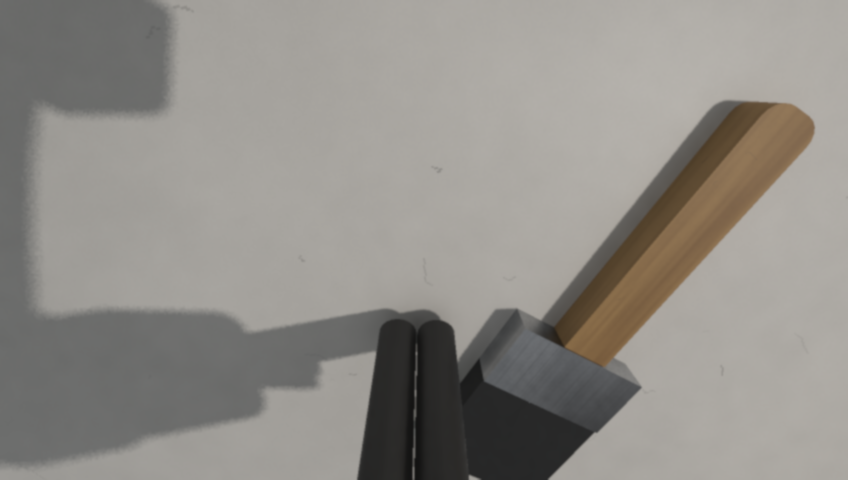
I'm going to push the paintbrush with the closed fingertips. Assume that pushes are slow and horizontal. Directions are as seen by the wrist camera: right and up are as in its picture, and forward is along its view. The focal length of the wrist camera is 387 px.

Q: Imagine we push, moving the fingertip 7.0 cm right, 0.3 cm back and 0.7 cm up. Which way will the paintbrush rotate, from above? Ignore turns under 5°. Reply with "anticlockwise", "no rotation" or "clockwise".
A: clockwise

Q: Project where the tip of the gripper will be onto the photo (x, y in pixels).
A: (611, 313)

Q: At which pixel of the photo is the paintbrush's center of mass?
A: (570, 357)

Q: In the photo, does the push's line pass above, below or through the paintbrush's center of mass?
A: Above it

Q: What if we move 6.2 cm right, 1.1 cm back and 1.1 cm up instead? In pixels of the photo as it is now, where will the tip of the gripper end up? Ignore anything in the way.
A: (600, 307)

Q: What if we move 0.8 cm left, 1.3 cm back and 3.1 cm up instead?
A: (391, 249)
